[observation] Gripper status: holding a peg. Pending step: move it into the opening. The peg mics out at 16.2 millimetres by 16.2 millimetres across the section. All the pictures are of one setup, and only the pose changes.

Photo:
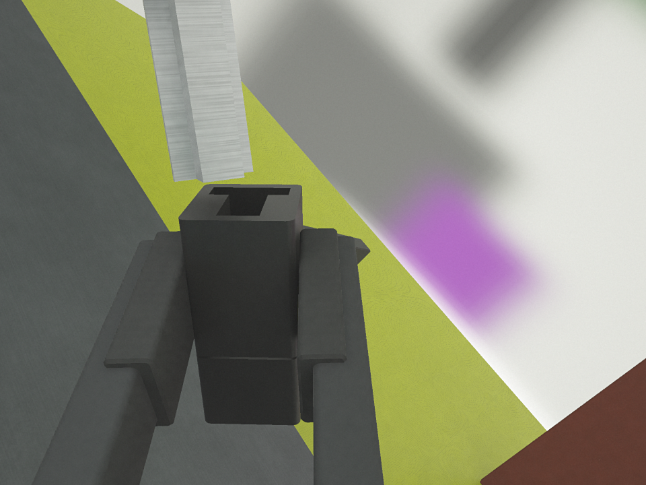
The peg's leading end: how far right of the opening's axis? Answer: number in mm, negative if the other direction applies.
-5

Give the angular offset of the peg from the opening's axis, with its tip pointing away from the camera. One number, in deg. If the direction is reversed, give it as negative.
-12

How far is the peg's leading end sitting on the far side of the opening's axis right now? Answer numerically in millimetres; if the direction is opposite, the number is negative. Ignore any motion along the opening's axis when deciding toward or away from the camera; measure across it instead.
3

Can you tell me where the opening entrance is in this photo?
(245, 200)

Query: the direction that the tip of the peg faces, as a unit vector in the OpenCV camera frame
[0.10, 0.97, 0.22]

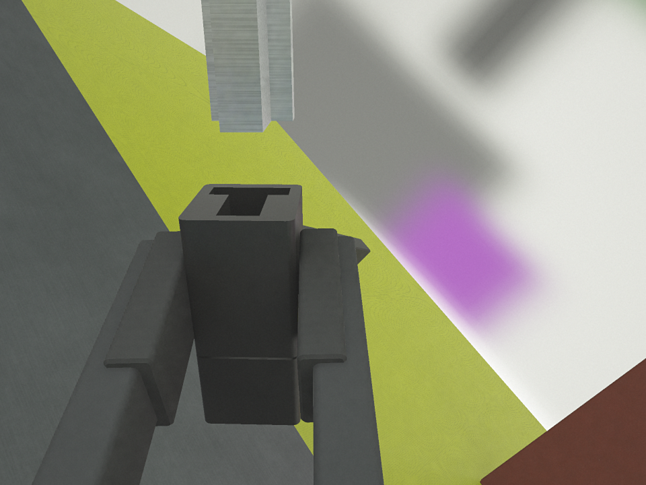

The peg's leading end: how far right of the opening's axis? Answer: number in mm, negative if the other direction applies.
2

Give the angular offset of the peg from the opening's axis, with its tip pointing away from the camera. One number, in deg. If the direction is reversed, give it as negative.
-1

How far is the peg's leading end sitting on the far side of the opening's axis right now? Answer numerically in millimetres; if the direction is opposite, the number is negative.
2

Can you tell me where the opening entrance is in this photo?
(245, 200)

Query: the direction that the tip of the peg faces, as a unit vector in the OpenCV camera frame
[0.00, 0.92, 0.40]
